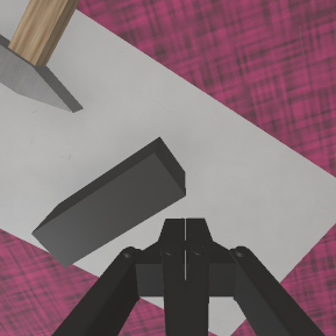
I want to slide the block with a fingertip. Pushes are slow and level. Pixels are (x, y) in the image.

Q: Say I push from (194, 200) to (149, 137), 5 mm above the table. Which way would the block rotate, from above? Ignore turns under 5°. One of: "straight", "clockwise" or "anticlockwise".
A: anticlockwise
